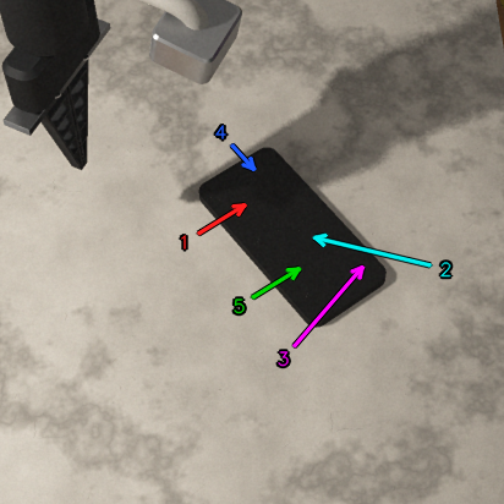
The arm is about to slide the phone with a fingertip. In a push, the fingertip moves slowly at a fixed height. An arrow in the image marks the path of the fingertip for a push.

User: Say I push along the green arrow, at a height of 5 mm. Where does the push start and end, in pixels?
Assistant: From (253, 297) to (298, 269)

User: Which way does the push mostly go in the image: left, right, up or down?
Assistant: right

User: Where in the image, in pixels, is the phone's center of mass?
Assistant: (290, 233)

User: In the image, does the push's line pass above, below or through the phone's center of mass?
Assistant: Below it

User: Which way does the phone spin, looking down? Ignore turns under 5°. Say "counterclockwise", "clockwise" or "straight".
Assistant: counterclockwise
